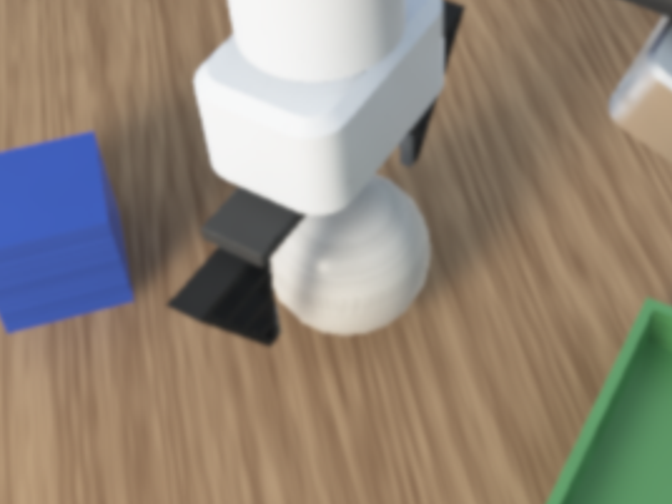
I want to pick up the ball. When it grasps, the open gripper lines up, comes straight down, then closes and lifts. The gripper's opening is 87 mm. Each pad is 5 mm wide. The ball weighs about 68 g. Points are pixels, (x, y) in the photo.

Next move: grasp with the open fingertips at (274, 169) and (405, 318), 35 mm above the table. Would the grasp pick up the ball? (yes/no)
yes
